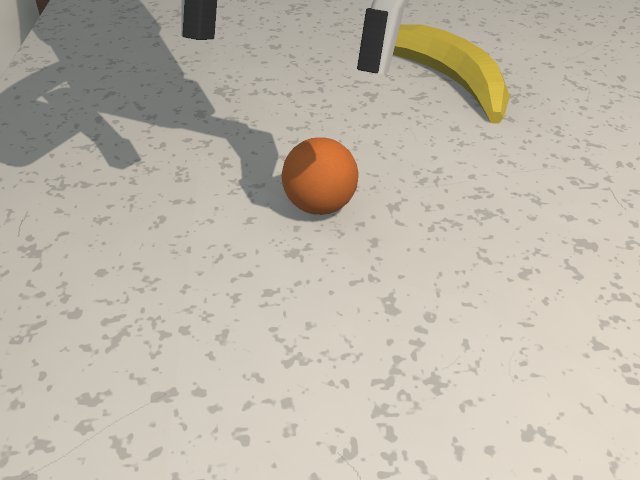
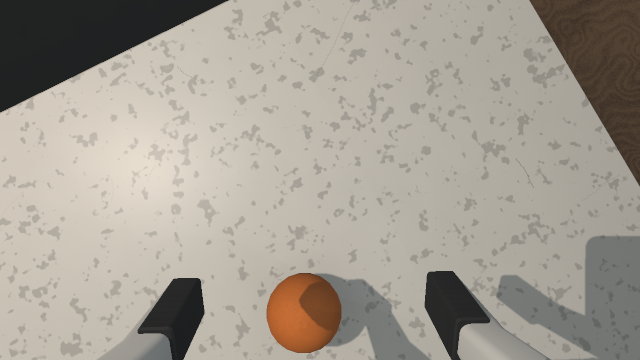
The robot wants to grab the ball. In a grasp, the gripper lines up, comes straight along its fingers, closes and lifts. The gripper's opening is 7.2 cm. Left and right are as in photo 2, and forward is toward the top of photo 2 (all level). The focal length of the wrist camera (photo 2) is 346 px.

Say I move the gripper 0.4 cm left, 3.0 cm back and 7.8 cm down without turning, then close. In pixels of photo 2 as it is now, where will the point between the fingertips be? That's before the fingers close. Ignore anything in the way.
(306, 312)

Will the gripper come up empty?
No

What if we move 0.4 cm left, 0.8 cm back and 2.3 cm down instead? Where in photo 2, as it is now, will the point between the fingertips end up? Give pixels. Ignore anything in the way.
(305, 299)

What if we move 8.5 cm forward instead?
(315, 39)

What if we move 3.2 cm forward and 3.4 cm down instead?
(314, 196)
